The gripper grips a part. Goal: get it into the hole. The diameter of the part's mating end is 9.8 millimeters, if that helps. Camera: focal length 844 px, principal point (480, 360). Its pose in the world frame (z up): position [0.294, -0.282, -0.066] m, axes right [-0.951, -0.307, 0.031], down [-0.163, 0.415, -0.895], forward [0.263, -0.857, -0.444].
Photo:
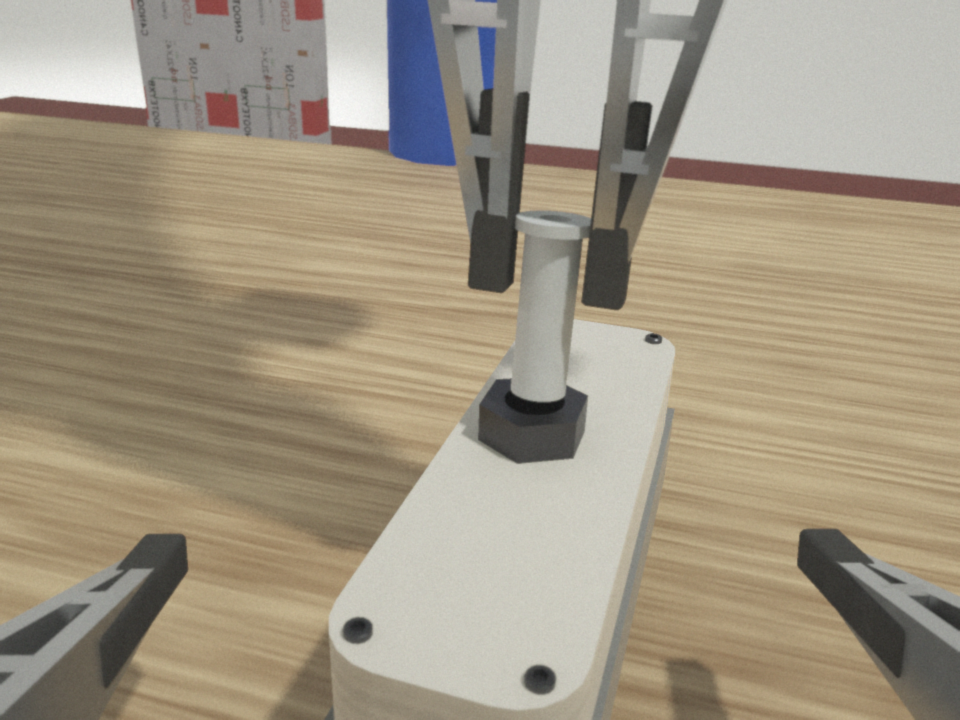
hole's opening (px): (534, 399)
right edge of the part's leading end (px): (565, 393)
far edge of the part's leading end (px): (538, 380)
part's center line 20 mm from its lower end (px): (549, 282)
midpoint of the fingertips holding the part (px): (546, 294)
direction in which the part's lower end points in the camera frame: [-0.07, 0.93, 0.36]
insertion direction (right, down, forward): [-0.03, 0.90, 0.44]
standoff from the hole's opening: 2.7 mm
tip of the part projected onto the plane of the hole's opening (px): (537, 403)
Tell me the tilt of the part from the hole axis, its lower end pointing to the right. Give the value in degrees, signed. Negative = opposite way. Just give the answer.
-2
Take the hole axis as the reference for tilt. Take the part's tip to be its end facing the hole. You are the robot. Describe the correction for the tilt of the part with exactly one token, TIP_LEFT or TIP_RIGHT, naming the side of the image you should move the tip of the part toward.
TIP_RIGHT
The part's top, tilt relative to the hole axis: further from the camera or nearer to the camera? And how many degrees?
6° further
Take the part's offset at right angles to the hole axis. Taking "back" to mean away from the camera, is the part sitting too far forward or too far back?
too far forward
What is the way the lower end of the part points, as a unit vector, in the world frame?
[0.01, 0.10, -0.99]
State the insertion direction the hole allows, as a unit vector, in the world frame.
[0.00, 0.00, -1.00]
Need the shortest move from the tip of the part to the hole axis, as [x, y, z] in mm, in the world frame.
[0.8, -1.2, 0.0]
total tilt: 6°
